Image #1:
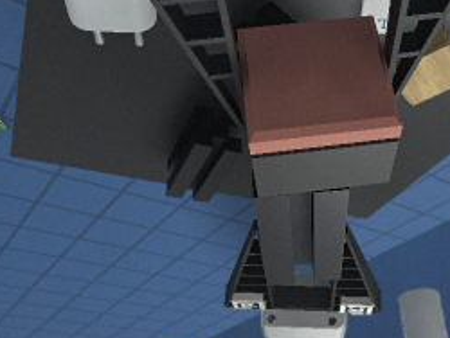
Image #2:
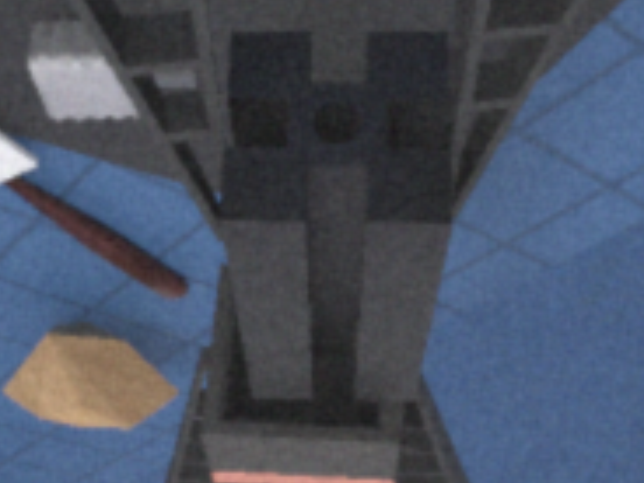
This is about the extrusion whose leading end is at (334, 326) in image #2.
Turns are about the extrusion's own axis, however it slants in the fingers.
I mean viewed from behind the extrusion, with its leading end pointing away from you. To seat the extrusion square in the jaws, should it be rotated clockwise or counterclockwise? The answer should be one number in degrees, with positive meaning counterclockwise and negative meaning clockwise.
7.9
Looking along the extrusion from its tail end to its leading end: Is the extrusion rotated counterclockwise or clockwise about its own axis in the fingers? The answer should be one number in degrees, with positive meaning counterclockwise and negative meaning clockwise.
-7.9
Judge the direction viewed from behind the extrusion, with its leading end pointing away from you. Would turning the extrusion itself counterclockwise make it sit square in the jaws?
Yes
